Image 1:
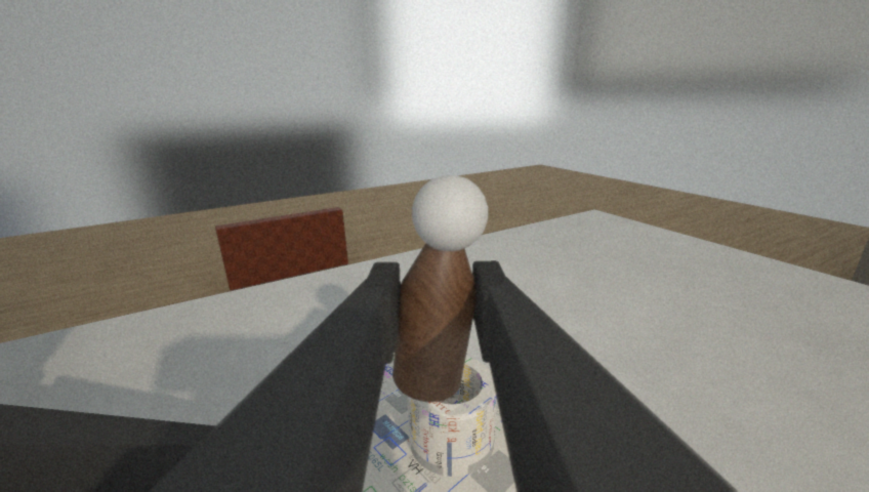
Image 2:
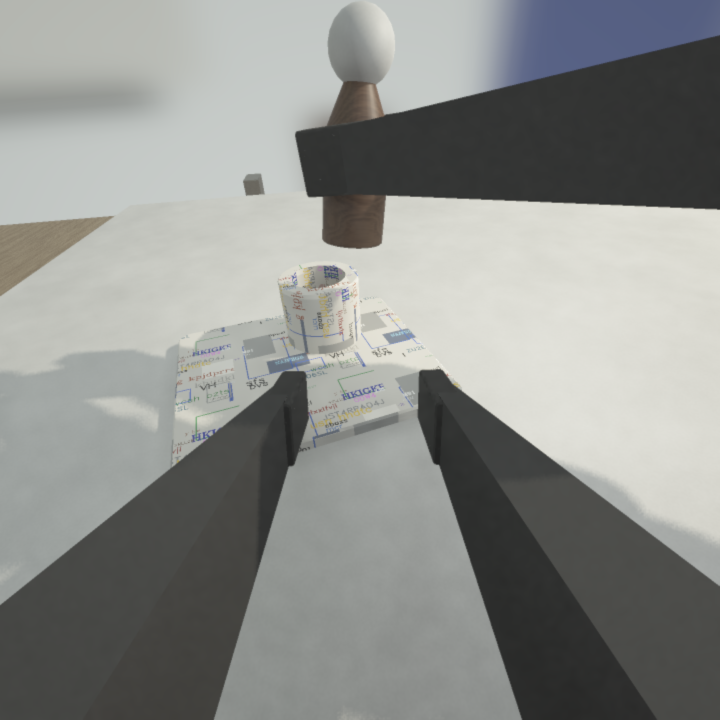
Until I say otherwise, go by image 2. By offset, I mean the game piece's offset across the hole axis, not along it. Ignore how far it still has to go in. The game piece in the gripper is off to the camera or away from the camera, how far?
To the camera, 19.3 mm.
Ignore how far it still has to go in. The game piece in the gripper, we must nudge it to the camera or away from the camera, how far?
Away from the camera, 19.3 mm.
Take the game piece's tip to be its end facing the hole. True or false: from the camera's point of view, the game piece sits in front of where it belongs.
True
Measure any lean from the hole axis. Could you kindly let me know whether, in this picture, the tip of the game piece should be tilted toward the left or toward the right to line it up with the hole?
The tip should be tilted toward the right.
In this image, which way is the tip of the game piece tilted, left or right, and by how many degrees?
Left, 7 degrees
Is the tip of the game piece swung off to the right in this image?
No.
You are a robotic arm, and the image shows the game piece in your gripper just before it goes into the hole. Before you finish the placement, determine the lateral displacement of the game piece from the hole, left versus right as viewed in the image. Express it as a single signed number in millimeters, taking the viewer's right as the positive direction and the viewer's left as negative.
+16.4 mm
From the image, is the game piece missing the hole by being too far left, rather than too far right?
No
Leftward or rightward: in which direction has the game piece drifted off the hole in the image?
Rightward
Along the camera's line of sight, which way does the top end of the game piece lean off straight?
Away from the camera
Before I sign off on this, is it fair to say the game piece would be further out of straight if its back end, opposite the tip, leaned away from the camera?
Yes
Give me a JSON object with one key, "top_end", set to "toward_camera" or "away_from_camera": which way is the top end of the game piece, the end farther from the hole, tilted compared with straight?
{"top_end": "away_from_camera"}
